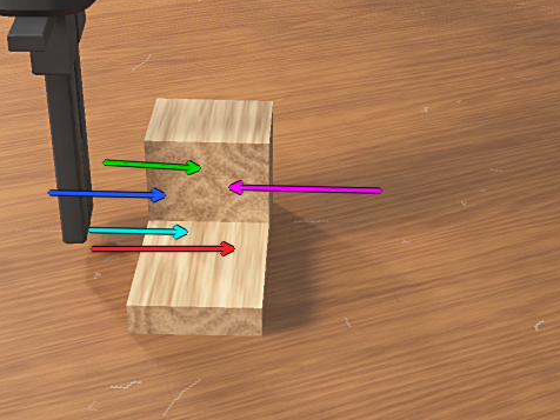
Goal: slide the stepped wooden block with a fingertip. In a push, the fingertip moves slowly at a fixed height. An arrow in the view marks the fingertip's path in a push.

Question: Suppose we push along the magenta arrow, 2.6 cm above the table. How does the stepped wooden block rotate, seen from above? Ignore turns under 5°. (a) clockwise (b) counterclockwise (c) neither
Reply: c
